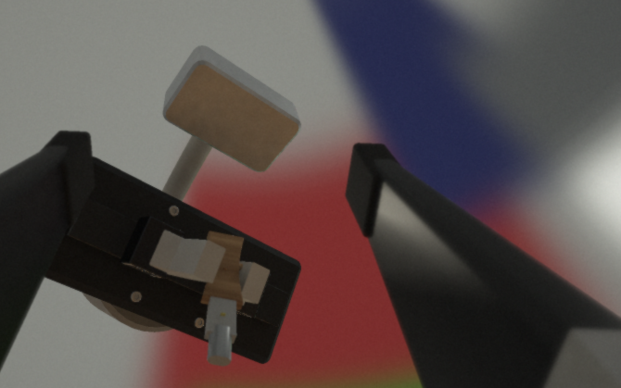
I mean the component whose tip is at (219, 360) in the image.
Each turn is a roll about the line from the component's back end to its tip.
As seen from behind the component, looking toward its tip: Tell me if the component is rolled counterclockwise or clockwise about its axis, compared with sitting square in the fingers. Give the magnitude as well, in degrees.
Clockwise, 21°
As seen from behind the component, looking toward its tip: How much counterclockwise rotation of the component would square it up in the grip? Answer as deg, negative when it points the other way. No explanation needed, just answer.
21
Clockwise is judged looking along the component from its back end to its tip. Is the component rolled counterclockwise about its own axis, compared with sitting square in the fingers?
No
